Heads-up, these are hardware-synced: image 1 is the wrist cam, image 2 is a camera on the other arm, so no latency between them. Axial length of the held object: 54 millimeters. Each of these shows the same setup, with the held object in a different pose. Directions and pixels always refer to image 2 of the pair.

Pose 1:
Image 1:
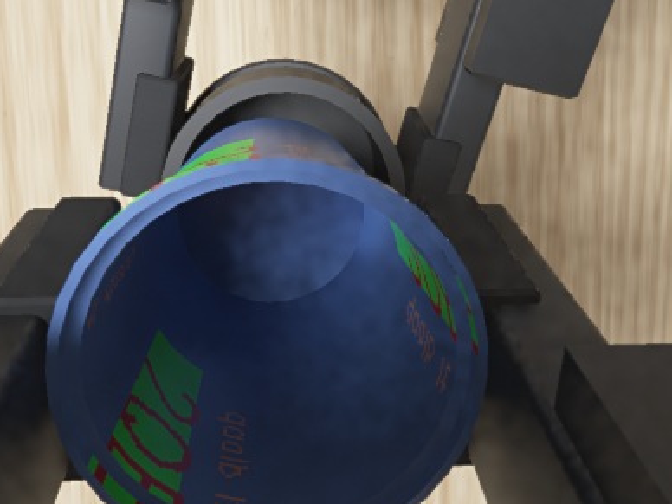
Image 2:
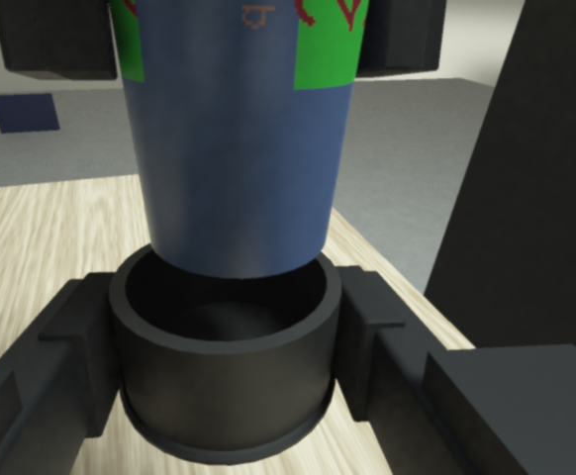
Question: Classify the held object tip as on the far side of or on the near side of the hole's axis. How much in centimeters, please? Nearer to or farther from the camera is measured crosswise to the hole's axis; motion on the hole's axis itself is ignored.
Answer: Far side, 0.05 cm
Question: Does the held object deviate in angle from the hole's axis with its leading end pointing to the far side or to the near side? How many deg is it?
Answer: Far side, 1°
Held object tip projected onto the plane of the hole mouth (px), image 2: [239, 271]
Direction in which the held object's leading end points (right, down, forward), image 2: [-0.03, 0.88, 0.47]

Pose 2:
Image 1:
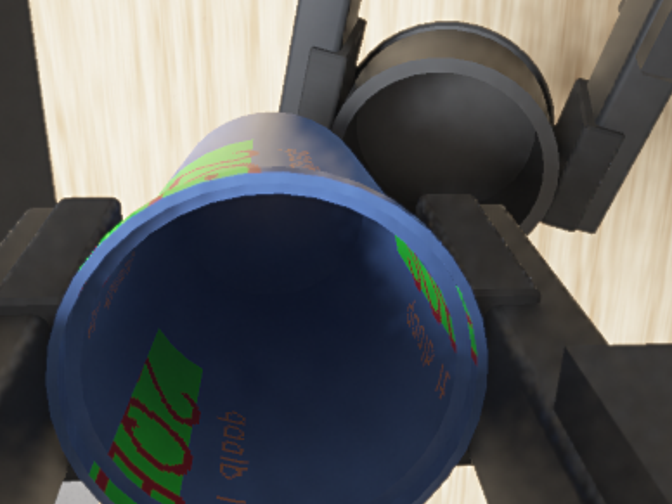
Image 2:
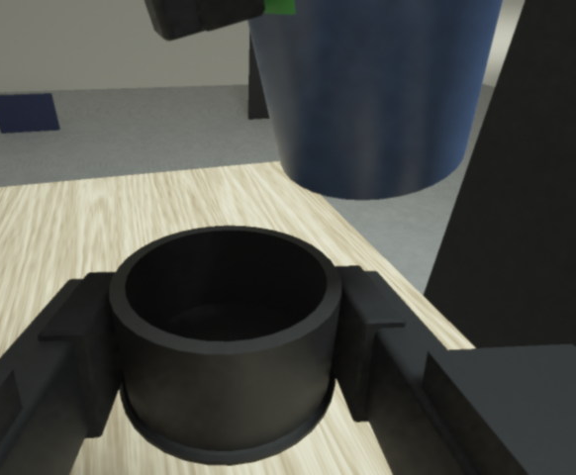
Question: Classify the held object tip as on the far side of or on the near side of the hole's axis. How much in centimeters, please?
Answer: Far side, 0.94 cm
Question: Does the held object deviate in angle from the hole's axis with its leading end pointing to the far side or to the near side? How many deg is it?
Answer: Far side, 16°
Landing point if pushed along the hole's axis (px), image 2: [350, 259]
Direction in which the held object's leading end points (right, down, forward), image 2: [0.19, 0.73, 0.66]
